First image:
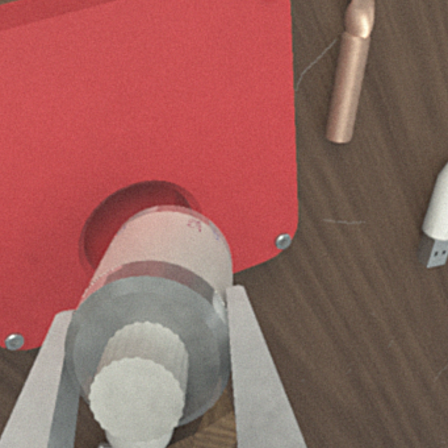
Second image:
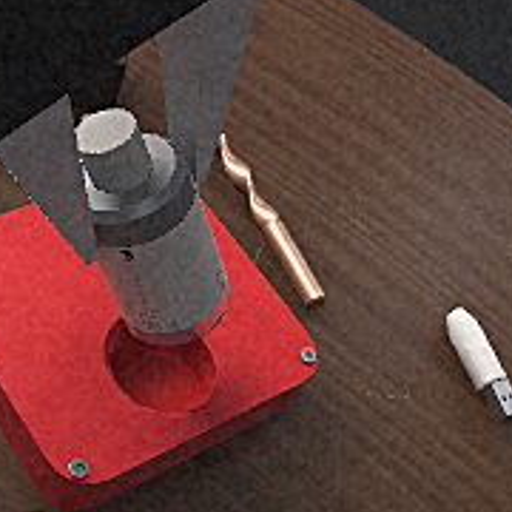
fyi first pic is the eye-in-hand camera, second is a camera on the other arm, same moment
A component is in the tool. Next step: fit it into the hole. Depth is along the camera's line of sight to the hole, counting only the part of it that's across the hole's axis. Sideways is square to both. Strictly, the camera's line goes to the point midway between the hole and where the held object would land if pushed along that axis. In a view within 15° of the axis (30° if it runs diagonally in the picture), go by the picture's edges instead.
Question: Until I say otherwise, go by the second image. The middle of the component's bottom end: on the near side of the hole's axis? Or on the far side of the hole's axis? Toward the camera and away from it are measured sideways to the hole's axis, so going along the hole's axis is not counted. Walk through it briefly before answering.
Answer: The second image: leading end at (177, 305), hole at (165, 360)
The first image: leading end at (170, 262), hole at (142, 238)
Let g be the gap along the axis, d the offset away from the second image's camera, and s the offset to the right in the second image
s ≈ -3.5 mm
In the second image it looks 13.8 mm out along the axis: 0.59 g + 0.8 d + 0.01 s = 13.8
In the first image it looks 8.0 mm out along the axis: 0.63 g - 0.23 d + 0.74 s = 8.0
Solving: g = 18.2 mm, d = 3.9 mm
Answer: Far side
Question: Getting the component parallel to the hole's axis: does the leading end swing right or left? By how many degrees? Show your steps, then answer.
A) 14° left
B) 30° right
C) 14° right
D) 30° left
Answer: Leading end at (177, 305)
50 mm back along its center line: (117, 161)
If it were straight, that would be at (241, 172)
The difference has a component of 116.4 px left
At about 4.67 px/mm, that's 116.4 / 4.67 = 24.9 mm
Its tail end leans asin(24.9 / 50) = 30° that way, so its leading end points right
Answer: D
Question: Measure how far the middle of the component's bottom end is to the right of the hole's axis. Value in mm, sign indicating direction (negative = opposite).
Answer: -3.5
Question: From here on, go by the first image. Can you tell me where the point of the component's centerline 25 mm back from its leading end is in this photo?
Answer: (159, 306)
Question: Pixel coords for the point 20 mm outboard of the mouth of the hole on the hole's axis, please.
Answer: (171, 284)
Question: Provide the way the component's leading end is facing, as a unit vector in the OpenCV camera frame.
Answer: [0.08, -0.27, 0.96]
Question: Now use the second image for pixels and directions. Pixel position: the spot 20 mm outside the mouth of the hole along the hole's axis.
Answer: (187, 317)
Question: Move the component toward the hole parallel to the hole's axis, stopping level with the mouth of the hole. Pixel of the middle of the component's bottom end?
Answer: (159, 343)
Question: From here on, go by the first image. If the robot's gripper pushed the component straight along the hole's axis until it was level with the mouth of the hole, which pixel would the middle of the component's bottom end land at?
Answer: (144, 221)
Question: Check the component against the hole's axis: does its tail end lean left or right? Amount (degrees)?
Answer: 15° left
